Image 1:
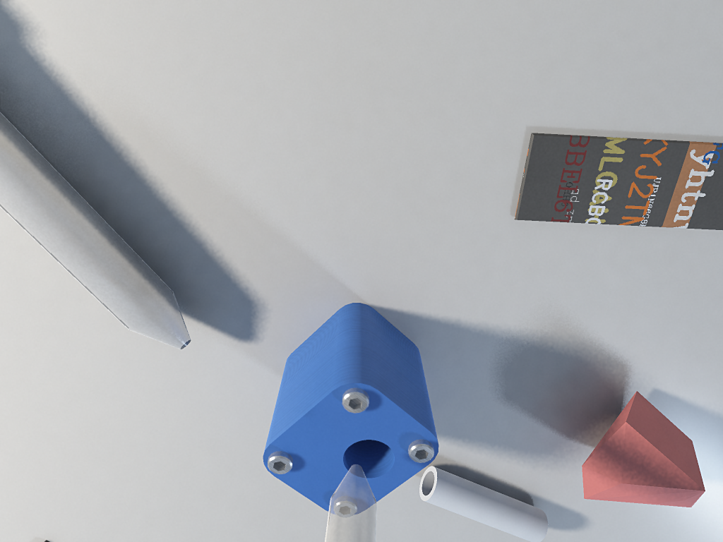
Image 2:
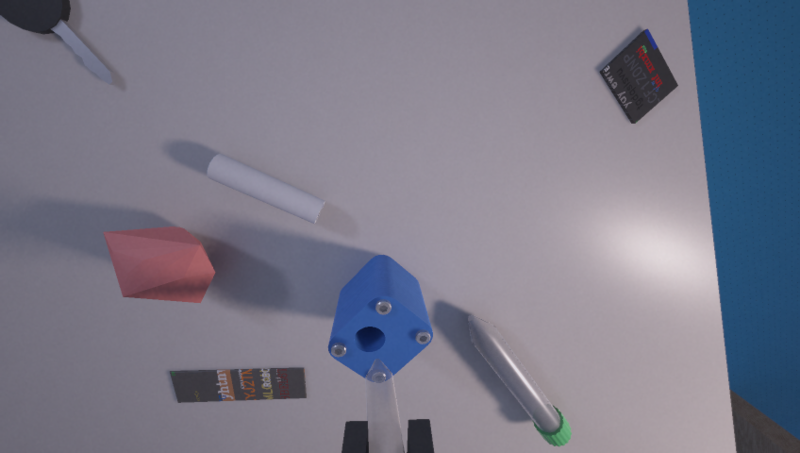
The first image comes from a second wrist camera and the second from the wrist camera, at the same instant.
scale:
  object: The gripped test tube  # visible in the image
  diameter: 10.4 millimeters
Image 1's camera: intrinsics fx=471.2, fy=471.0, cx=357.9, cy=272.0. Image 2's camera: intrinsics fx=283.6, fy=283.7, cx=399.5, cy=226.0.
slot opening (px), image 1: x=368, y=459
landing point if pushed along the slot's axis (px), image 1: x=356, y=445
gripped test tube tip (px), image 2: x=377, y=361
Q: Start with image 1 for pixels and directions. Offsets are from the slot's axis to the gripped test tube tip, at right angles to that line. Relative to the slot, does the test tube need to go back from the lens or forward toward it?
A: Back from the lens, 4.8 mm.
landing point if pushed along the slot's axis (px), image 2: x=377, y=348
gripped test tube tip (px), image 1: x=356, y=468
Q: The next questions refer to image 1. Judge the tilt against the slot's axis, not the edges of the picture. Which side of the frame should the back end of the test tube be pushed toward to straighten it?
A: Right
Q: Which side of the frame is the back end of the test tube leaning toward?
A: Left
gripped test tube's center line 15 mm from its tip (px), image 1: x=351, y=527
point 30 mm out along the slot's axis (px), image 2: x=367, y=404
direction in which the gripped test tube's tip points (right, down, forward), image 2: [-0.14, -0.25, 0.96]
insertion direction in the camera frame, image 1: [0.00, -0.41, 0.91]
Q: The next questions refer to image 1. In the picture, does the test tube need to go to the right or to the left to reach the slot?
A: It needs to go to the right.
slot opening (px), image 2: x=369, y=339
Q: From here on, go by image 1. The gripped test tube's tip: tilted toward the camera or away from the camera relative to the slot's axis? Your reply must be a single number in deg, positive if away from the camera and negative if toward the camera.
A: -4.0
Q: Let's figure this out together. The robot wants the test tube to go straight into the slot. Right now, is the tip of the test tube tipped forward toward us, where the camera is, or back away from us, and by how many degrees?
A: Forward toward us, 4.0 degrees.
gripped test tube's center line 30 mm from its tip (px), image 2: x=384, y=430
